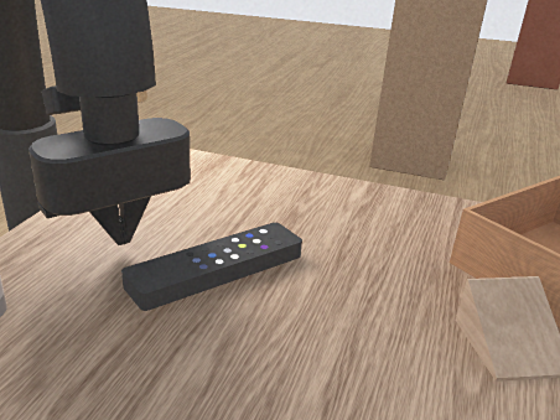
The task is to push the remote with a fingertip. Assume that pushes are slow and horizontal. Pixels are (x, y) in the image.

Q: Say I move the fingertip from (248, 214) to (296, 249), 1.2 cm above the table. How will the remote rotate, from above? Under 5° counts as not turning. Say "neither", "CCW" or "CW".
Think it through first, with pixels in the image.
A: In the image, it goes mostly right.
The center of mass is at (216, 262).
The push's line passes above the center of mass.
Pushing right, above the center of mass, turns it clockwise.
Answer: CW
